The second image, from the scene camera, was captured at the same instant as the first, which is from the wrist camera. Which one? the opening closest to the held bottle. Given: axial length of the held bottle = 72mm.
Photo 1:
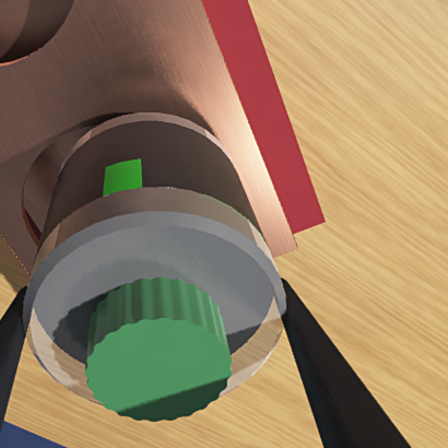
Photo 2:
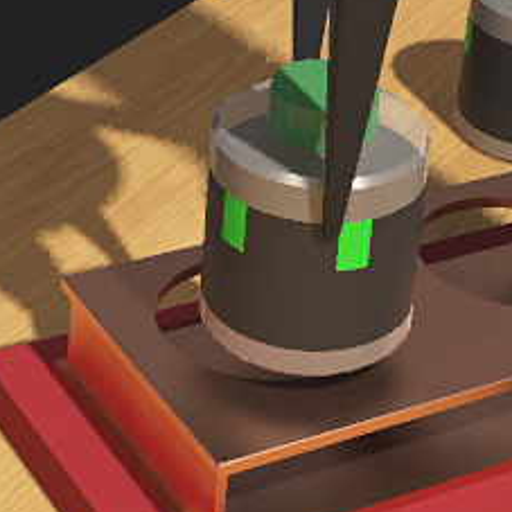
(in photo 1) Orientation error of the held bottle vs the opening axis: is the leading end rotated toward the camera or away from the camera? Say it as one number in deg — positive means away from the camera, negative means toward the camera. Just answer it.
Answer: -1.3
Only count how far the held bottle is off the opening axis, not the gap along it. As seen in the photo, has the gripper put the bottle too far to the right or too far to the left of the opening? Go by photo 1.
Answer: It has put it too far to the right.
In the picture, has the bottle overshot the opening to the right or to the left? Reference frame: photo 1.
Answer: It has overshot to the right.
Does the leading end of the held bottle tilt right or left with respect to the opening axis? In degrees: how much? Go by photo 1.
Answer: left, 1.3°
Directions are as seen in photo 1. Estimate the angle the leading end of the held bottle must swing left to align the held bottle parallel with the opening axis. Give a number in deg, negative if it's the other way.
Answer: -1.3
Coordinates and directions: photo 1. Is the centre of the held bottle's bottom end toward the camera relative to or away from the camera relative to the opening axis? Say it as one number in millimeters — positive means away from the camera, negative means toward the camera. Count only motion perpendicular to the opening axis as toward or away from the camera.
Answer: -10.1
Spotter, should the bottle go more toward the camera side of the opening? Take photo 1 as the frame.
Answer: No
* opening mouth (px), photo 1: (112, 209)
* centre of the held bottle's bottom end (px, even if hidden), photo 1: (147, 196)
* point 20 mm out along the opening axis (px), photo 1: (108, 241)
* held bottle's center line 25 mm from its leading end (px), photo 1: (150, 240)
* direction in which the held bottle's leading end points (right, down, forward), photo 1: [-0.04, -0.48, 0.88]
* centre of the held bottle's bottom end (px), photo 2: (305, 315)
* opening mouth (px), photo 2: (264, 315)
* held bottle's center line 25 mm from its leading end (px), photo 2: (312, 237)
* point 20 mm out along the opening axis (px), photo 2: (271, 253)
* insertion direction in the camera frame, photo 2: [-0.11, 0.94, 0.32]
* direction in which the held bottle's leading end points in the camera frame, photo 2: [-0.09, 0.93, 0.35]
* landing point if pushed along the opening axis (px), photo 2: (302, 340)
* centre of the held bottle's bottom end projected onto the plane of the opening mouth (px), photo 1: (147, 184)
